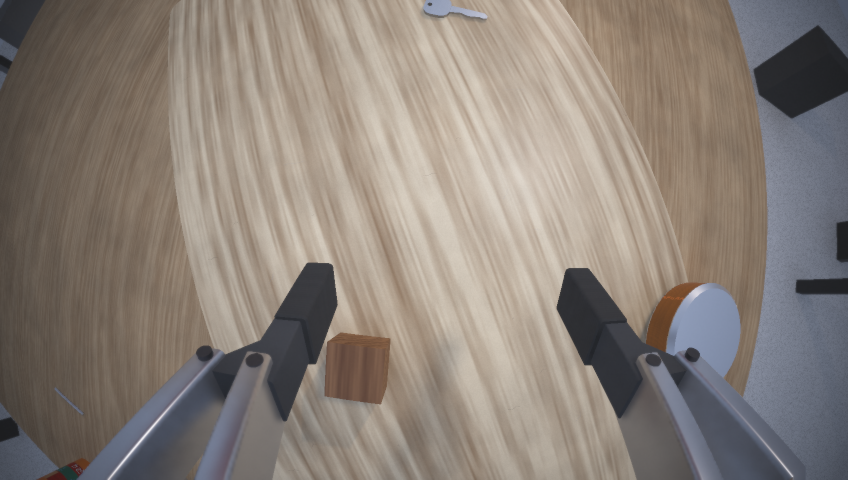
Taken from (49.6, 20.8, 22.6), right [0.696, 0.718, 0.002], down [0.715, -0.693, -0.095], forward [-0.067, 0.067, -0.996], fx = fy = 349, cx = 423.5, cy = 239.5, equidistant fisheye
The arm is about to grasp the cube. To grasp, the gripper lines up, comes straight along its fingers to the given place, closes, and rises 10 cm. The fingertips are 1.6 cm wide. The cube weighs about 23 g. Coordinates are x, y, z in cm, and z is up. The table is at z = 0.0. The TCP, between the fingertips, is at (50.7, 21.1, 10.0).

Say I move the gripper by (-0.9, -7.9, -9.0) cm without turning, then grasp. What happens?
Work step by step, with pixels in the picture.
Open fingertips: (279, 351) and (405, 360)
Their height above the table: 1.0 cm
Way in: clear.
The fingers overlap it by 3.1 cm from their tips.
Width at the pads: 3.3 cm
Once gripped, the pads press on it head-on.
Weight: about 23 g
Center of mass: (359, 366)
The pads can hold that.
Answer: It's held firmly, and lifts cleanly.

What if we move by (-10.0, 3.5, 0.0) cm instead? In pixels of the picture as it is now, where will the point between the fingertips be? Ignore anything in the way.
(343, 58)

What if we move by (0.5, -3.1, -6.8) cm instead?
(407, 329)
